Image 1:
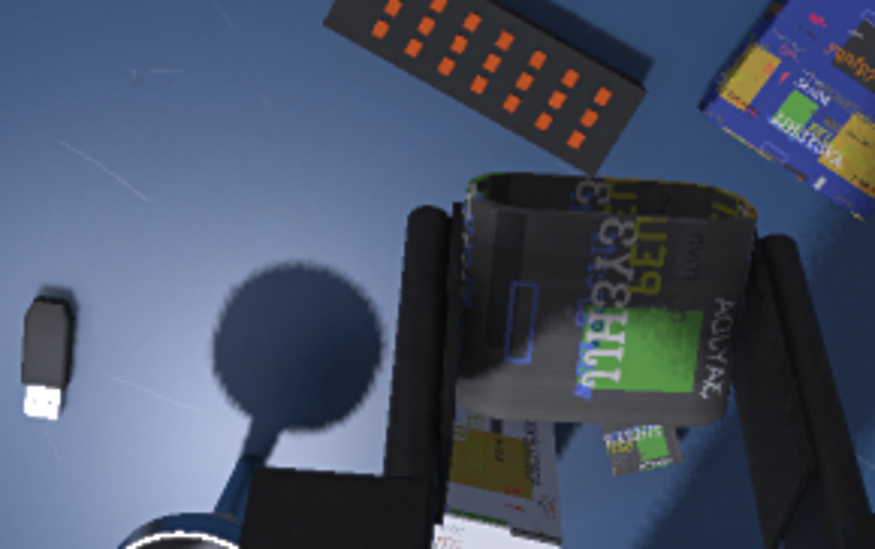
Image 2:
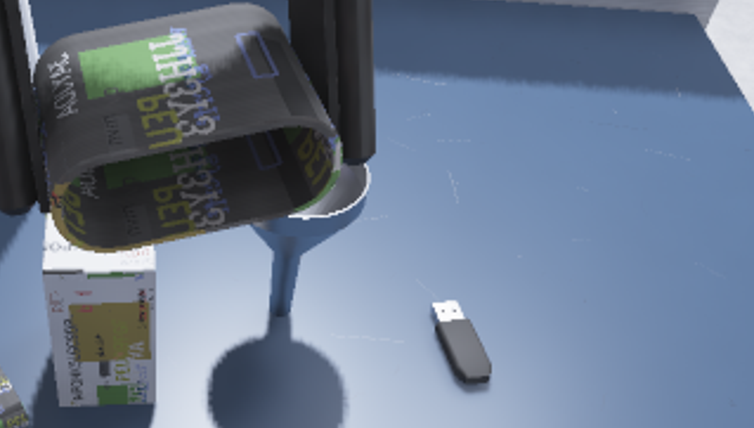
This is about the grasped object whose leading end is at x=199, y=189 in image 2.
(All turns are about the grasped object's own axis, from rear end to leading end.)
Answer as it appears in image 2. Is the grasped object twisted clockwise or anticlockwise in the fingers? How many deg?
5° anticlockwise
